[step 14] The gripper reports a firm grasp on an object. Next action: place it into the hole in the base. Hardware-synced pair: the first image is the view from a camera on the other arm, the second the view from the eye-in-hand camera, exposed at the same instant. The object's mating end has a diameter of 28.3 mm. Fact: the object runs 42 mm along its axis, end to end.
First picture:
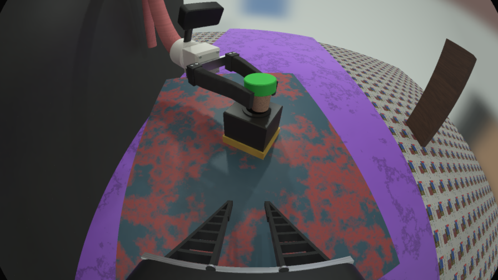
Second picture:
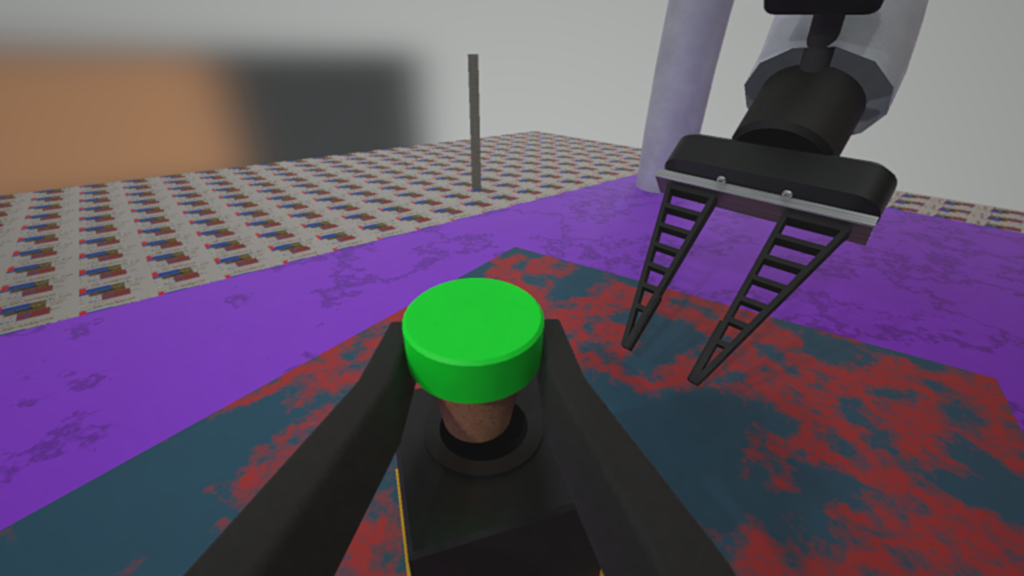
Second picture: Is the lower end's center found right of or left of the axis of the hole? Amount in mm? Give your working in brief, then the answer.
Lower end at (477, 413), hole at (483, 424)
Gap along the axis ≈ 1.3 mm
Pushed straight in, it lands at (477, 416)
Its miss has a component of 6.1 px left
Scale that way ≈ 3.01 px/mm
Offset = 6.1 / 3.01 = 2.0 mm
Answer: Left, 2.0 mm
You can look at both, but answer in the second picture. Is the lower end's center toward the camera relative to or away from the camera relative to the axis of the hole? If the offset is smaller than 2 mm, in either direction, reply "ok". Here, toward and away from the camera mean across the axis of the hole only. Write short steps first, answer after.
The second picture: lower end at (477, 413), hole at (483, 424)
The first picture: lower end at (260, 107), hole at (256, 107)
Let g be the gap along the axis, d the offset away from the second picture's camera, and s the offset to the right in the second picture
s ≈ -2.0 mm
In the second picture it looks 3.5 mm out along the axis: 0.7 g + 0.71 d + 0.01 s = 3.5
In the first picture it looks 0.7 mm out along the axis: 0.81 g - 0.34 d - 0.47 s = 0.7
Solving: g = 1.3 mm, d = 3.7 mm
Answer: Away
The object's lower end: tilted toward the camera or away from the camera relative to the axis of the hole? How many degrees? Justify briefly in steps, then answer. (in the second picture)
If it were straight, the object would be seen about 46° from end-on
It's seen about 40° from end-on
Its upper end leans 46 - 40 = 6° toward the camera, so its lower end points away from the camera
Answer: Away, 6°
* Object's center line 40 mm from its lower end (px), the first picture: (260, 79)
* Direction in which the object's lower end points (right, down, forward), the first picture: [0.03, 0.74, 0.68]
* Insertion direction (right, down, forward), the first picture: [-0.05, 0.69, 0.72]
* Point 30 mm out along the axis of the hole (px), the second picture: (481, 350)
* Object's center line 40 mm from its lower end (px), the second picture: (474, 319)
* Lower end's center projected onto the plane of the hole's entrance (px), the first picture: (259, 108)
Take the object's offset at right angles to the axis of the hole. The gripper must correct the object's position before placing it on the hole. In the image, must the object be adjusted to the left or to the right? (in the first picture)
To the left
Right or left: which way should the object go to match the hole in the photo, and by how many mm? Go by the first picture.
Left, 4.2 mm
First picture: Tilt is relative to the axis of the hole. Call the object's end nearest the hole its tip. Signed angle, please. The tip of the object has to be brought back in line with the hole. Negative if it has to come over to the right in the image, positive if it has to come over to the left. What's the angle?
5°
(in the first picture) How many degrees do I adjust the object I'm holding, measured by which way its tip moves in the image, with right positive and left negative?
-5°
